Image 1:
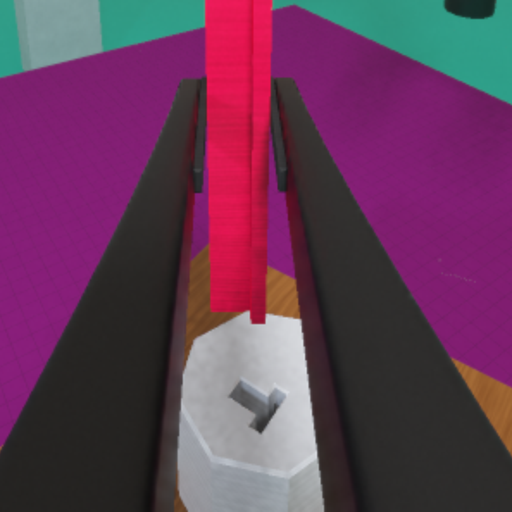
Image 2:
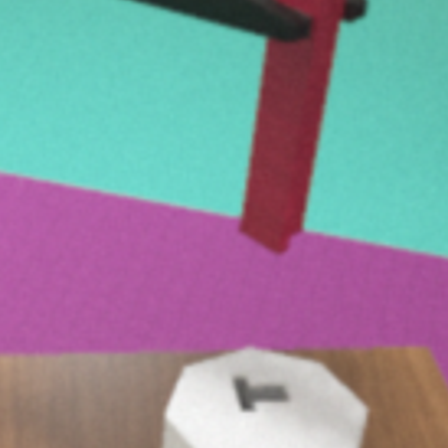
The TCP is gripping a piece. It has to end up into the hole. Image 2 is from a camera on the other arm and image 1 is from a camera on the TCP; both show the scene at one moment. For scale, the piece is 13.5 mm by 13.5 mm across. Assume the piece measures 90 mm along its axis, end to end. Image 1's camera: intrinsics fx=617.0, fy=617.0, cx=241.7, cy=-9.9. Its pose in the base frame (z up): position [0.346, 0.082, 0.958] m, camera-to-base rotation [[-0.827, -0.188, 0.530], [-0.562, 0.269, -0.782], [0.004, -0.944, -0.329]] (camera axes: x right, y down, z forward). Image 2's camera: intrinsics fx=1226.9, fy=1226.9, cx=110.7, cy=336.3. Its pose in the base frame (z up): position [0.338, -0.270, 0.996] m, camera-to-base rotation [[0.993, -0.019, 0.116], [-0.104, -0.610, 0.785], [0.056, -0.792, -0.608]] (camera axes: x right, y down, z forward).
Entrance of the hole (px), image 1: (254, 398)
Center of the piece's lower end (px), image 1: (237, 301)
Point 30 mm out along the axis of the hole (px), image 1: (255, 318)
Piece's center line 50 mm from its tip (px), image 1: (237, 130)
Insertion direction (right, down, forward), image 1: [0.00, 0.94, 0.33]
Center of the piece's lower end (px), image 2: (276, 234)
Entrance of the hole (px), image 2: (262, 392)
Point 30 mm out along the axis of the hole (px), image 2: (277, 301)
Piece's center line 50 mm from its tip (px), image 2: (307, 47)
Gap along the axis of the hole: 43.9 mm
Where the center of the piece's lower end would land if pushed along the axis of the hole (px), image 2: (254, 371)
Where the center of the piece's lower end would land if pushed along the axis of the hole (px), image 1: (237, 425)
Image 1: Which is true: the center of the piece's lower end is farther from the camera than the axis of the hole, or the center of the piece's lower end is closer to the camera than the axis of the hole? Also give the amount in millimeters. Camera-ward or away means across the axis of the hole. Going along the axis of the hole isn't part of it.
Closer, 7.8 mm
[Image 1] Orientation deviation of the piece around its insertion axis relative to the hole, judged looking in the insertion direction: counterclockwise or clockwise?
counterclockwise
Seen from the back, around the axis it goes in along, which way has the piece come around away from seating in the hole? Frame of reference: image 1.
Counterclockwise
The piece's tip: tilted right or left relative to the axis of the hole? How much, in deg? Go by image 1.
0 degrees
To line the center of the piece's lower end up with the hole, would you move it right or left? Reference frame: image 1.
Right
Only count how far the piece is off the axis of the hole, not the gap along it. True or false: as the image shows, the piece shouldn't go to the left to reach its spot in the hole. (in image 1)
True
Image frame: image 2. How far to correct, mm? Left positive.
-3.1 mm
